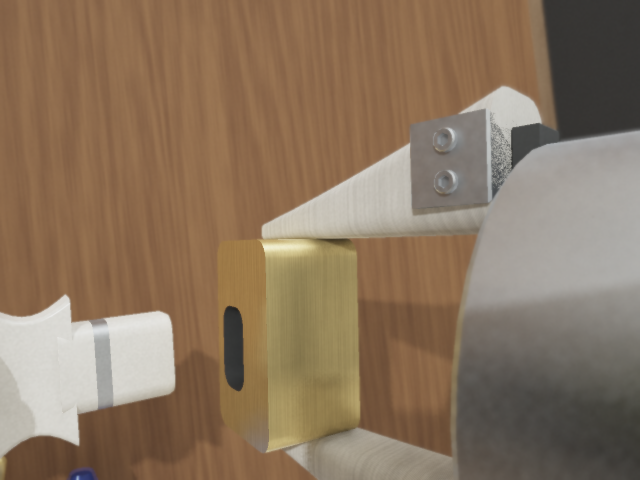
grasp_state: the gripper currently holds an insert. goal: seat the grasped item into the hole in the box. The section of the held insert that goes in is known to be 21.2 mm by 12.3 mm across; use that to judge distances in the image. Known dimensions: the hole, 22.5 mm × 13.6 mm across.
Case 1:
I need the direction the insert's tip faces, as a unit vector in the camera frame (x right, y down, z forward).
[0.85, -0.06, 0.52]

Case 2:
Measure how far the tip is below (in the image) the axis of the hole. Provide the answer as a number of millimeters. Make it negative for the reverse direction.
-1.4

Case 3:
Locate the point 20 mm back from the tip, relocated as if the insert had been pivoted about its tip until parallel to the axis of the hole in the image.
(85, 362)

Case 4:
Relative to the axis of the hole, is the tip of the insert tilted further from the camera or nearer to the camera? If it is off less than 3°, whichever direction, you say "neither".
neither

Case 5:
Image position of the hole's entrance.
(233, 347)

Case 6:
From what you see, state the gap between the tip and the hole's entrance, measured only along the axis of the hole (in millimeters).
16.0 mm

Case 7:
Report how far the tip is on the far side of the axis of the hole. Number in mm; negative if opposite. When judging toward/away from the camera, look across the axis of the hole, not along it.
6.2

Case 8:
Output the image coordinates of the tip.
(167, 351)

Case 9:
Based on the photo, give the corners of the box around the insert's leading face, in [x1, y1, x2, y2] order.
[160, 312, 175, 391]

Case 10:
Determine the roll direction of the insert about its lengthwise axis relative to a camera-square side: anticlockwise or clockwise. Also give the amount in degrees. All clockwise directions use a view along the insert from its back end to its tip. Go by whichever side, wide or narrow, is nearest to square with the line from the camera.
clockwise, 13°

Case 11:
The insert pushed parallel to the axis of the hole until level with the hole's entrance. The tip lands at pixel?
(224, 343)

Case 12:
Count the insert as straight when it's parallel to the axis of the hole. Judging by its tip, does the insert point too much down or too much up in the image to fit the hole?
up

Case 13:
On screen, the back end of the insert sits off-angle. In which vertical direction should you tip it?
Up

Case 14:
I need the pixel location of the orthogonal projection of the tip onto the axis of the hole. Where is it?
(174, 355)

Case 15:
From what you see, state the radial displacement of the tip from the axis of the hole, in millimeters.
6.4 mm
